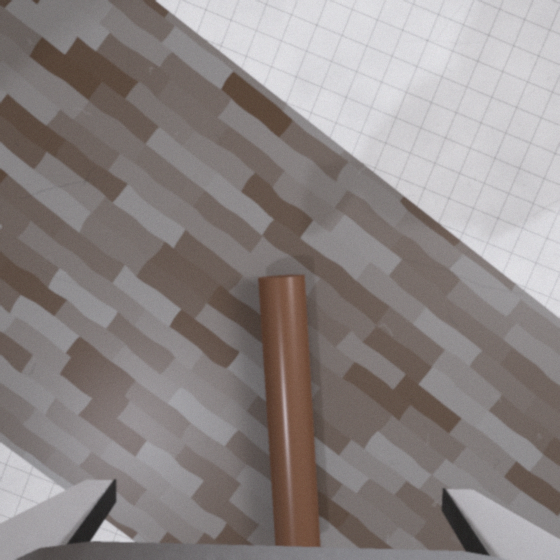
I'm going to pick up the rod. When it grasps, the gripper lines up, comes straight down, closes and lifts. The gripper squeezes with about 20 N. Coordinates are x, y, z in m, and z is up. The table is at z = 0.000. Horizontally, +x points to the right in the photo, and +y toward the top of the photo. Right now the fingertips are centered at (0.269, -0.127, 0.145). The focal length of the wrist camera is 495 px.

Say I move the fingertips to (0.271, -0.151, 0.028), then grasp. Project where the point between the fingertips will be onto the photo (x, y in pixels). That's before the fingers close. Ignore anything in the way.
(285, 421)

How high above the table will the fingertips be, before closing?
0.028 m

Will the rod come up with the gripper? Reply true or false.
false

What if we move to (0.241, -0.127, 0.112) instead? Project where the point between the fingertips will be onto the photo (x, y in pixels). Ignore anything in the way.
(185, 439)

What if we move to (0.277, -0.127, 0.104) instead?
(304, 429)
